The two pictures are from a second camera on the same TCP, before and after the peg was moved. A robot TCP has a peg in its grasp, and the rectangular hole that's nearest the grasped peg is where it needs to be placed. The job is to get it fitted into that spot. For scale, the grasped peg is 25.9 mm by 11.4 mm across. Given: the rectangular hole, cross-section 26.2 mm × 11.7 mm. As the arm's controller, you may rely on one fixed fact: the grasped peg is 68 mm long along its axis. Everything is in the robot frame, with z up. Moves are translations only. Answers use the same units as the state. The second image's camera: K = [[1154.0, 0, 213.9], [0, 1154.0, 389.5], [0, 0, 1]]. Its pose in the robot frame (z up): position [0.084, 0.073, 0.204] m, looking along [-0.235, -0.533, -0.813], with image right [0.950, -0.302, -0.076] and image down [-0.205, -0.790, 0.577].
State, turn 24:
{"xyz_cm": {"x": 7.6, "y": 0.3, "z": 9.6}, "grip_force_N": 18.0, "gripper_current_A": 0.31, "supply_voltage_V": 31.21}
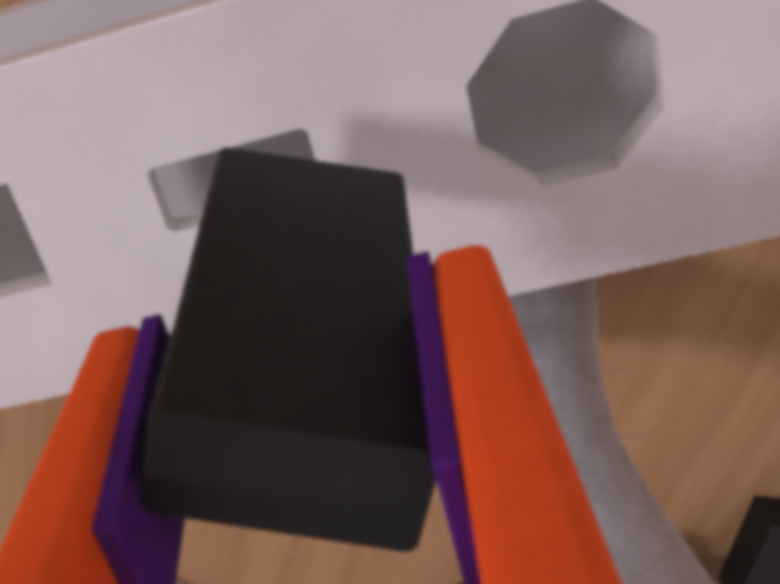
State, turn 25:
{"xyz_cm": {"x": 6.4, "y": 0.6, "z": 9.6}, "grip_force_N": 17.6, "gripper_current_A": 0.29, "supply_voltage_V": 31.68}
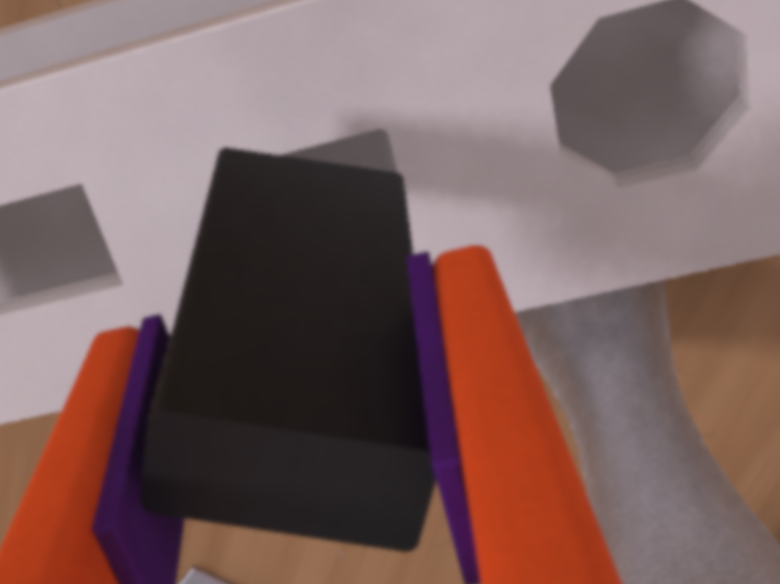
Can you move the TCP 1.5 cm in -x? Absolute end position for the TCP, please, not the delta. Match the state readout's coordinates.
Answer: {"x": 4.9, "y": 0.6, "z": 9.6}

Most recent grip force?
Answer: 17.6 N

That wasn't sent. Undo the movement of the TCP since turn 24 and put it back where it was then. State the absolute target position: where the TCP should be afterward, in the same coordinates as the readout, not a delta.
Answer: {"x": 7.6, "y": 0.3, "z": 9.6}

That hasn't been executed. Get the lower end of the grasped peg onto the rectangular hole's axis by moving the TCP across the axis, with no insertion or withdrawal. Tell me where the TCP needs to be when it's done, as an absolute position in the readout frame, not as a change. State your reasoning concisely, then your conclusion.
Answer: Now at {"x": 6.4, "y": 0.6, "z": 9.6}
Move by {"x": -0.1, "y": -0.7, "z": 0.0}
x: 6.4 - 0.1 = 6.3
y: 0.6 - 0.7 = -0.1
z: 9.6 + 0.0 = 9.6
=> {"x": 6.3, "y": -0.1, "z": 9.6}
